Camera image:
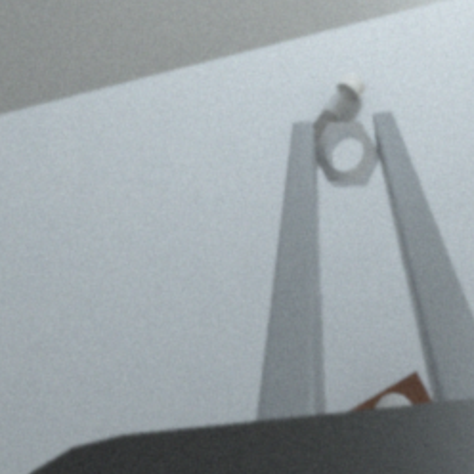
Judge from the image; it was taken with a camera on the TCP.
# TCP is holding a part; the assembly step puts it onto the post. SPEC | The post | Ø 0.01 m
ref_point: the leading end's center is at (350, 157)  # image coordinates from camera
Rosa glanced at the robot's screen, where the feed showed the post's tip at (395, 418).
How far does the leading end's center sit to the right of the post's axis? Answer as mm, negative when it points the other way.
-4.0
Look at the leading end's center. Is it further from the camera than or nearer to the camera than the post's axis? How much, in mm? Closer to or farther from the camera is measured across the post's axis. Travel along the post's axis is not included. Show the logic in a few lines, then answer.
Leading end at (350, 157), post at (395, 418)
Gap along the axis ≈ 11.9 mm
Pushed straight on, it lands at (352, 179)
Its miss has a component of 236.6 px further from the camera
Scale that way ≈ 3.99 px/mm
Offset = 236.6 / 3.99 = 59.3 mm
So: further, 59.3 mm
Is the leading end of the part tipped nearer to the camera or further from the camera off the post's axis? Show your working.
Leading end at (350, 157)
10 mm back along its center line: (343, 149)
If it were straight, that would be at (347, 137)
The difference has a component of 10.3 px nearer to the camera
At about 3.15 px/mm, that's 10.3 / 3.15 = 3.3 mm
Its tail end leans asin(3.3 / 10) = 19° that way, so its leading end points further from the camera
So: further
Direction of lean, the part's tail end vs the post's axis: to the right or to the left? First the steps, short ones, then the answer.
Leading end at (350, 157)
10 mm back along its center line: (343, 149)
If it were straight, that would be at (347, 137)
The difference has a component of 5.9 px to the left
At about 3.57 px/mm, that's 5.9 / 3.57 = 1.7 mm
Its tail end leans asin(1.7 / 10) = 10° that way, so its leading end points to the right
So: left
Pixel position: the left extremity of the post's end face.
(374, 419)
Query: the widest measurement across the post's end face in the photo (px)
52 px
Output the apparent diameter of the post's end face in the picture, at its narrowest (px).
42 px
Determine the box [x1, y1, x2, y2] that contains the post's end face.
[374, 393, 416, 444]
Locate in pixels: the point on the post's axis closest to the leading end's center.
(393, 400)
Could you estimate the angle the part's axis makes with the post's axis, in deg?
22 degrees
